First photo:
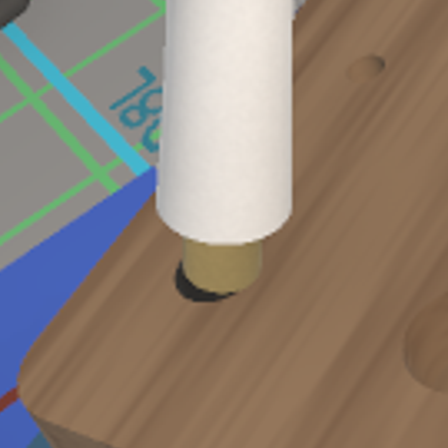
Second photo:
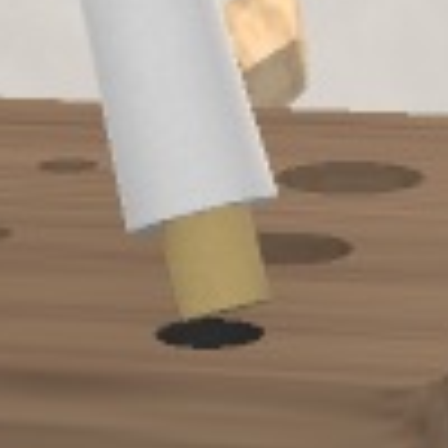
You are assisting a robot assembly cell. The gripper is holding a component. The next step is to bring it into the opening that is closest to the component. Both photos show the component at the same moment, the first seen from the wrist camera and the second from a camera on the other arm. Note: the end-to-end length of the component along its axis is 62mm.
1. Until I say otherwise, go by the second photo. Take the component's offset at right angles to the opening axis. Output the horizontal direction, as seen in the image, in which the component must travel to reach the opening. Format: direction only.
left

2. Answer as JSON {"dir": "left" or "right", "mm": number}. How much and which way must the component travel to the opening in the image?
{"dir": "left", "mm": 1.5}

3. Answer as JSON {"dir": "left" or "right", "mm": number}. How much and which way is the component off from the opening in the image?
{"dir": "right", "mm": 1.5}

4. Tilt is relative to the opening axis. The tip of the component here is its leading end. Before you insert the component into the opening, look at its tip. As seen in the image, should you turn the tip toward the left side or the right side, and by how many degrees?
The left side, 13 degrees

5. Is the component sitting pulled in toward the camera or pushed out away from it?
Pushed out away from the camera, 1.7 mm.

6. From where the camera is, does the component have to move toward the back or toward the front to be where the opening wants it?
front

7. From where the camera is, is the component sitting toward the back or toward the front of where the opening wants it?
back

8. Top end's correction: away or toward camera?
toward

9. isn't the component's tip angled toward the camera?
yes
